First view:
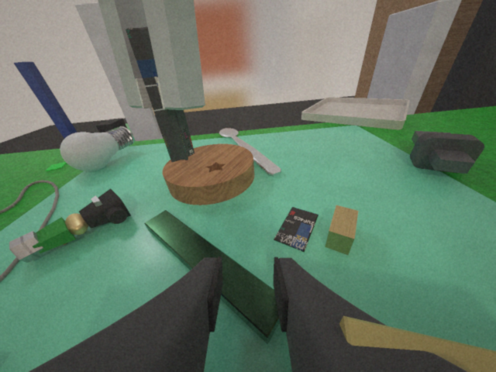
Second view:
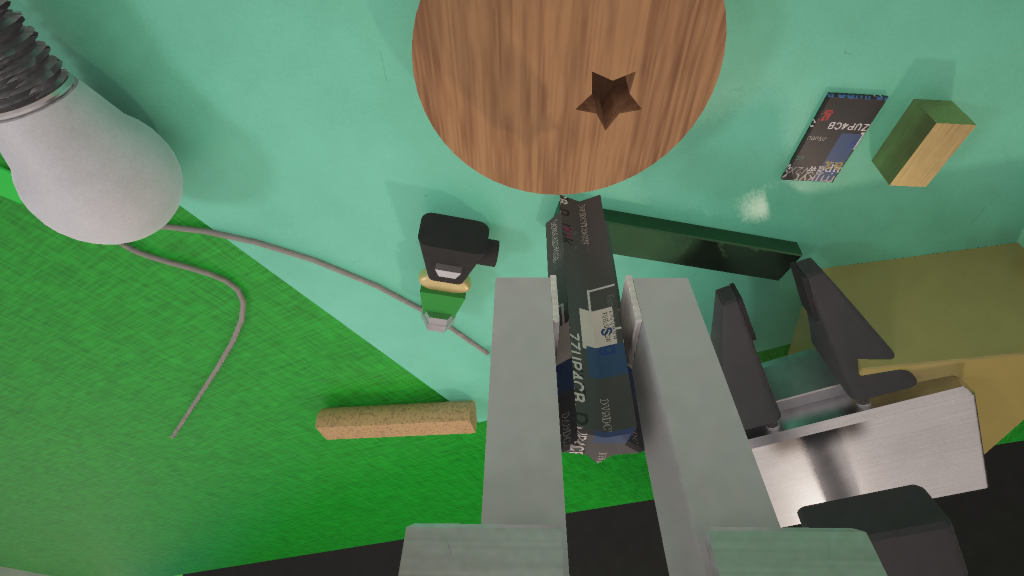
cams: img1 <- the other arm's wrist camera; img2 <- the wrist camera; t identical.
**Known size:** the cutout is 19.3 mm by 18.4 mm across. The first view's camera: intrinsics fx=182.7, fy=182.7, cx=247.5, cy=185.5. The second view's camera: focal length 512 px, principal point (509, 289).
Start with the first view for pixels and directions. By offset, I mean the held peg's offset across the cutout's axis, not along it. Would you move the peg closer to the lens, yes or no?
No
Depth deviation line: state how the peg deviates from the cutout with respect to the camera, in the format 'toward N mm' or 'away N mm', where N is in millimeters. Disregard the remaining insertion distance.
toward 12 mm
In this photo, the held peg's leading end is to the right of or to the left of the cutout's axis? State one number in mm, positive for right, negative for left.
-24
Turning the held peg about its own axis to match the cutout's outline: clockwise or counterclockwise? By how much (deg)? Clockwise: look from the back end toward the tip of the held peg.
0.0°
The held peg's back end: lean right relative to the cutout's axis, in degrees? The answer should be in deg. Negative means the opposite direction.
0.4
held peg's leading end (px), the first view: (181, 157)
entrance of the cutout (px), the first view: (215, 166)
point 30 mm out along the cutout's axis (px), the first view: (209, 133)
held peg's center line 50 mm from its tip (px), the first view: (158, 79)
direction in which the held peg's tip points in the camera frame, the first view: [0.07, 0.82, 0.57]
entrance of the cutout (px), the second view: (610, 99)
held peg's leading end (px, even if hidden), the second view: (577, 214)
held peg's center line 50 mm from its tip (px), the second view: (592, 355)
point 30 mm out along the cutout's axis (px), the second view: (622, 162)
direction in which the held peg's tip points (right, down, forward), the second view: [0.02, -0.76, 0.65]
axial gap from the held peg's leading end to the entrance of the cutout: 20 mm
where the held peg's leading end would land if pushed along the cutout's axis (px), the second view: (573, 172)
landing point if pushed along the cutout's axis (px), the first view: (189, 179)
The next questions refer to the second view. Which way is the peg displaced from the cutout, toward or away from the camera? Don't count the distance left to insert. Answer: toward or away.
away
